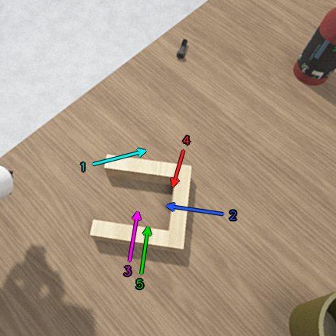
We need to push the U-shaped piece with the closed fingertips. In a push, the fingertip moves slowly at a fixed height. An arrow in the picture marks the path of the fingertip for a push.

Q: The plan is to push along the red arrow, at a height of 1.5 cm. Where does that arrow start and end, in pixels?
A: From [183, 151] to [173, 185]

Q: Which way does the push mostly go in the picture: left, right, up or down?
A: down

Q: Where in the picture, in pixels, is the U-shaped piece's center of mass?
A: [151, 203]

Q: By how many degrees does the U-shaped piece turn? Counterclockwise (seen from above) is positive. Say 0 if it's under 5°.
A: -6
